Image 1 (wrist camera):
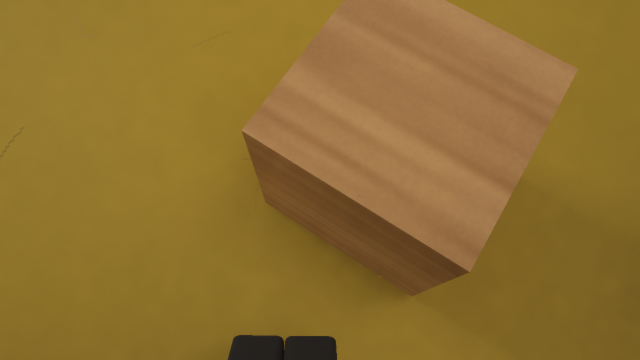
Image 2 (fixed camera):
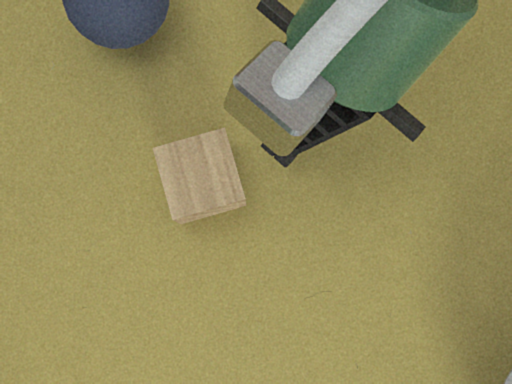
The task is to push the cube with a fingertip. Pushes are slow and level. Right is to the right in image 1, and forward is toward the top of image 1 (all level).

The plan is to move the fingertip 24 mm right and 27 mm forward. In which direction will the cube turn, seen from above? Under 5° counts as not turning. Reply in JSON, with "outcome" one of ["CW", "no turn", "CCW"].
{"outcome": "CCW"}

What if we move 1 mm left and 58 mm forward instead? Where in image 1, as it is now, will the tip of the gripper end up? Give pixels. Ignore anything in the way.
[286, 93]

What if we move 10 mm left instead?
[231, 355]
